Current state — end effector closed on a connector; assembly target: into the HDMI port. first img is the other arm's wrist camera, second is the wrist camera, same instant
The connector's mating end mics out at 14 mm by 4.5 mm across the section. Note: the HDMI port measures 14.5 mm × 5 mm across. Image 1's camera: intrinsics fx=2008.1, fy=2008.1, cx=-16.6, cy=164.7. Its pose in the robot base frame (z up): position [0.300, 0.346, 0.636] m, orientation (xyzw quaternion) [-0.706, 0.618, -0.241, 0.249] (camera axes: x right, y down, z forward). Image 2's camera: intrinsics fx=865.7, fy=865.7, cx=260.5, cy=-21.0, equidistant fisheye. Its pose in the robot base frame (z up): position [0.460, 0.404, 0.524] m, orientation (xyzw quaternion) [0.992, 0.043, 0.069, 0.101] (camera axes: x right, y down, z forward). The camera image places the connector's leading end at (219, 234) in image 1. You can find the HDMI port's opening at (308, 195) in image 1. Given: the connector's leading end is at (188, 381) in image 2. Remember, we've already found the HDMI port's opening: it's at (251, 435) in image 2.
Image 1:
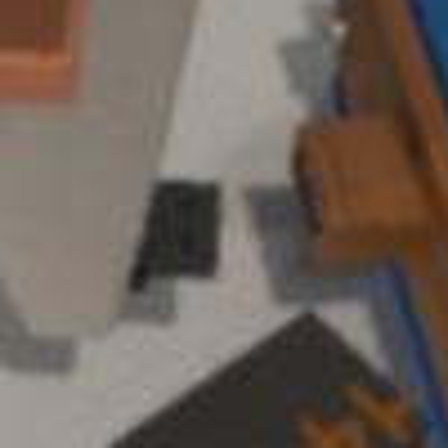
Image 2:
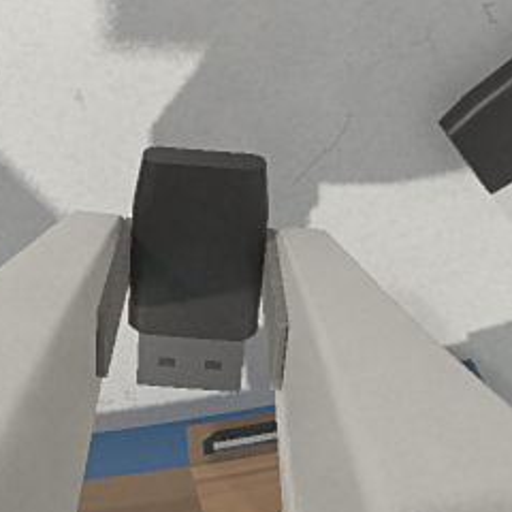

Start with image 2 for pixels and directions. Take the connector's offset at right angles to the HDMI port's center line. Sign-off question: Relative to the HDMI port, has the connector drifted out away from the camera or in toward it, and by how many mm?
In toward the camera, 1.3 mm

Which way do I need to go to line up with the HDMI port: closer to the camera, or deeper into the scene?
Deeper into the scene.

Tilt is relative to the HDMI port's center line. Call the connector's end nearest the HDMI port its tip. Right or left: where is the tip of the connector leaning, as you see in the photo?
left

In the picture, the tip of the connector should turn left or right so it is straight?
right

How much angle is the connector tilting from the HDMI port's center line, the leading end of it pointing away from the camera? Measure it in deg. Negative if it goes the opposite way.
-5

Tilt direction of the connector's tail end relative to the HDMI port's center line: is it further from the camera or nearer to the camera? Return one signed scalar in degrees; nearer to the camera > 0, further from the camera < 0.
-5

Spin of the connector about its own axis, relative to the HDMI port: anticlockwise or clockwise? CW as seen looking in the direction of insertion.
Clockwise

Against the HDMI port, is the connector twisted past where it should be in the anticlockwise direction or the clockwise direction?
clockwise

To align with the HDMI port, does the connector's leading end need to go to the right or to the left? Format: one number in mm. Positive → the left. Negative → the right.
-6.8
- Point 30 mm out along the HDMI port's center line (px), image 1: (91, 212)
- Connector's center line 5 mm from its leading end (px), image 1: (182, 232)
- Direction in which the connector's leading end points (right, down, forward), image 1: [0.99, 0.04, -0.14]
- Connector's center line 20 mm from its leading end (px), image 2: (197, 251)
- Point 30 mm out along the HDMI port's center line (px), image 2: (216, 271)
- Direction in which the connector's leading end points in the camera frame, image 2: [-0.09, 0.99, 0.09]
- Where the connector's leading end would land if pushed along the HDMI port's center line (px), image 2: (206, 451)
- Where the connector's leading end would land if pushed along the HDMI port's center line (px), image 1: (321, 226)

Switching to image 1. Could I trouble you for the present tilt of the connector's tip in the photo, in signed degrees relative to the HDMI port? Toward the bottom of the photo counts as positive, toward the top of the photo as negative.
+7°
